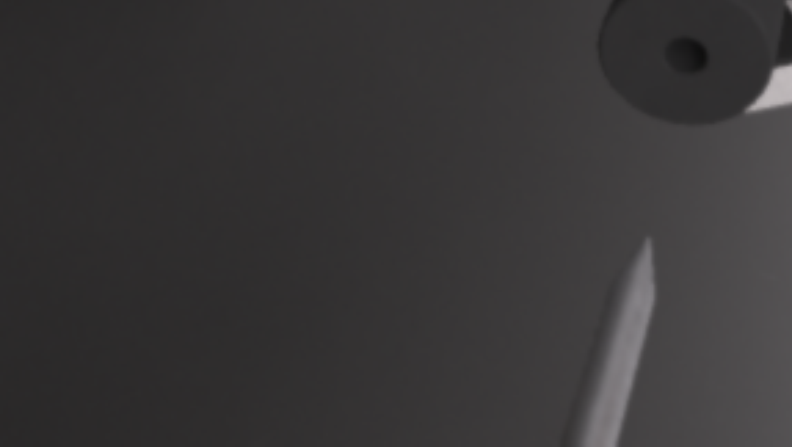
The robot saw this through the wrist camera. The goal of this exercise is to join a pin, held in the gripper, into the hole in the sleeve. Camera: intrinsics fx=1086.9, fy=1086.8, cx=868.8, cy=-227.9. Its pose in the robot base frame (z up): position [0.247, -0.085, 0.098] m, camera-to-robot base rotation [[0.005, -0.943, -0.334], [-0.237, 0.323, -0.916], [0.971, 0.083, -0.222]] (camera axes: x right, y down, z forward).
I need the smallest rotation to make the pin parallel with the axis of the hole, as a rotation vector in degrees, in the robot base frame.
[0, 0, 0]

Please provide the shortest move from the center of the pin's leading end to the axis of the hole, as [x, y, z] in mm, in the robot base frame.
[4.8, 0.3, 0.1]

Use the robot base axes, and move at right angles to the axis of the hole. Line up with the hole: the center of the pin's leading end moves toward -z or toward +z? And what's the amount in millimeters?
0 mm

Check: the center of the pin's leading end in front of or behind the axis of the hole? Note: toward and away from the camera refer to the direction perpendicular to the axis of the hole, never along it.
behind

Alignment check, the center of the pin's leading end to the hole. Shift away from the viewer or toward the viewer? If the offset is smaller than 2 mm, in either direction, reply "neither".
toward

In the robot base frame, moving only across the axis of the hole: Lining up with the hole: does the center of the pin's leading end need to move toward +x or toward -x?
+x

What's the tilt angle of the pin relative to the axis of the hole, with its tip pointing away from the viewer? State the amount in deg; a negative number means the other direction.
0
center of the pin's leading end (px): (646, 239)
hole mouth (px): (685, 57)
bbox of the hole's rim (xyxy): [663, 39, 707, 74]
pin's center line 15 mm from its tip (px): (599, 403)
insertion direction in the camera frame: [0.04, -0.38, 0.92]

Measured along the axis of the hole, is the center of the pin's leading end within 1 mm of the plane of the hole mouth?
no
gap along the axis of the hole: 18 mm
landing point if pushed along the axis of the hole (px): (688, 97)
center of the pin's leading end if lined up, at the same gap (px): (642, 195)
